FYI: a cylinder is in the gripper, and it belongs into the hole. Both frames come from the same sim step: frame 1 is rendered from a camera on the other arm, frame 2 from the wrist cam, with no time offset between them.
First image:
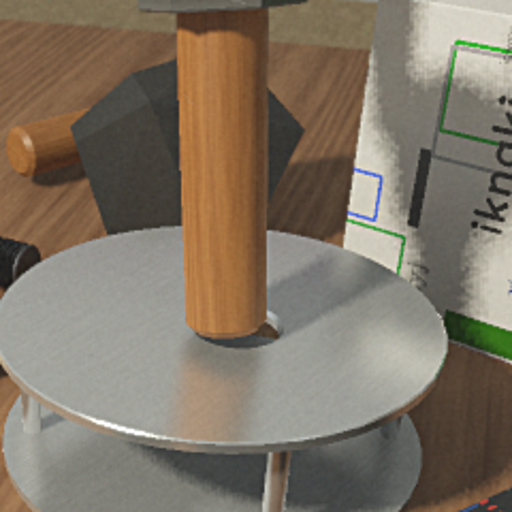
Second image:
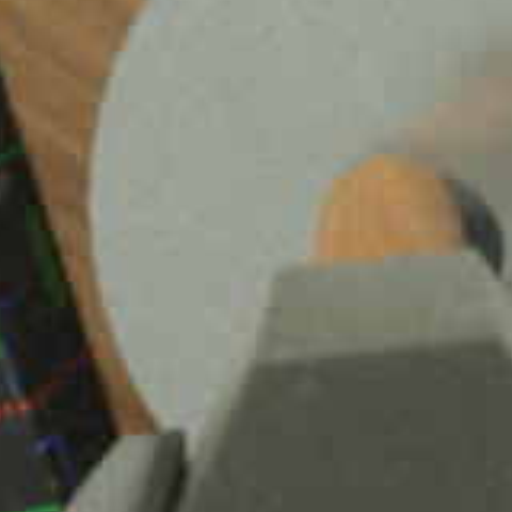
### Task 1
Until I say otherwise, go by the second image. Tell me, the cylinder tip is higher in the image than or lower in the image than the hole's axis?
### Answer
higher
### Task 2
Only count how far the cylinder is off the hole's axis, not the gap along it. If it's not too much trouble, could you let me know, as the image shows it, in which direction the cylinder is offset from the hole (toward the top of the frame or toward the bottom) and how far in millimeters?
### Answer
Toward the top of the frame, 5.0 mm
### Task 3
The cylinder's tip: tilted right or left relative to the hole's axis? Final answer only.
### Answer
left
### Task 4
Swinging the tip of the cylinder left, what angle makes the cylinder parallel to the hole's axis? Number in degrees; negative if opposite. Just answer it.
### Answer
-11
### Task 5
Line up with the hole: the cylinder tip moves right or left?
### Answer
right
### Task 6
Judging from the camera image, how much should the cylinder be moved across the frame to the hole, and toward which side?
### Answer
4.9 mm toward the right
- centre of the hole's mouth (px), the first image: [237, 325]
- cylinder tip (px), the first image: [225, 327]
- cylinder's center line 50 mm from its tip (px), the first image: [223, 106]
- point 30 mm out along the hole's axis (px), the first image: [246, 208]
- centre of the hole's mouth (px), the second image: [427, 254]
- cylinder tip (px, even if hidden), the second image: [389, 223]
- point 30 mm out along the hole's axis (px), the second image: [386, 325]
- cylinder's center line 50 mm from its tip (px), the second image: [391, 347]
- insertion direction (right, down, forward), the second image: [0.18, -0.16, 0.97]
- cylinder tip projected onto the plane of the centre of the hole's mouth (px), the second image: [393, 218]
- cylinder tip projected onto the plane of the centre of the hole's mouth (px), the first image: [225, 337]
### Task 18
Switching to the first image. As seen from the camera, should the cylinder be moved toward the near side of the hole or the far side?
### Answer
far
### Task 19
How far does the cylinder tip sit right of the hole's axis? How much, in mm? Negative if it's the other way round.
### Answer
-2.8
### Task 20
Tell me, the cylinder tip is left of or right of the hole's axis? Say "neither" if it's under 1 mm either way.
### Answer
left
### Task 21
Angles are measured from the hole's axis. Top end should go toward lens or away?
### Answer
toward
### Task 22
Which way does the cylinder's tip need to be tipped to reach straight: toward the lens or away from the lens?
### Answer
Away from the lens, by 10°.
